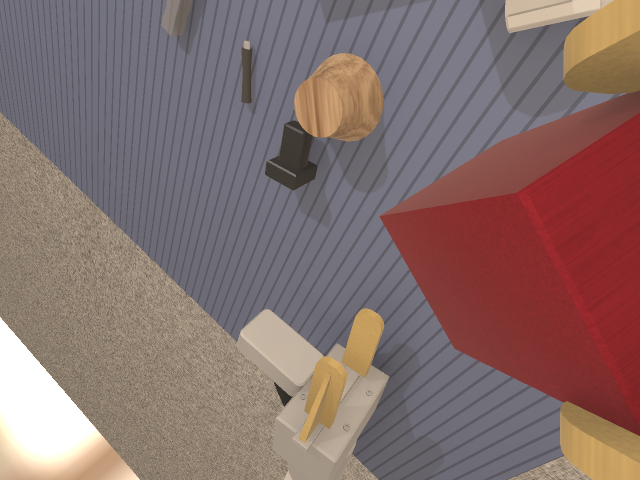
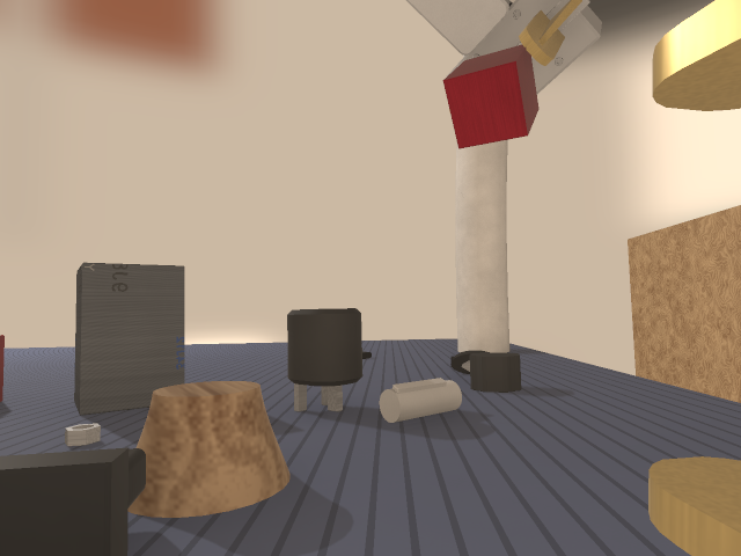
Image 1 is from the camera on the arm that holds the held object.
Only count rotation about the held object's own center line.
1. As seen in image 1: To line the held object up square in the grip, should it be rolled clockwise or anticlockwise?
clockwise

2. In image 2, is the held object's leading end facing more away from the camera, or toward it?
toward

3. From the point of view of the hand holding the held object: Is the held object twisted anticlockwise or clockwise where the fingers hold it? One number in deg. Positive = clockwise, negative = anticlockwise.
-32

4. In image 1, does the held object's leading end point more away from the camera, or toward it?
away

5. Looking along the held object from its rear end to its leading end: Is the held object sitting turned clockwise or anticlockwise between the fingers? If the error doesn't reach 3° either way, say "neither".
anticlockwise

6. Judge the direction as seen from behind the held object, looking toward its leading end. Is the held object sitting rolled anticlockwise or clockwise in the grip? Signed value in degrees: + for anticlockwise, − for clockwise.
32
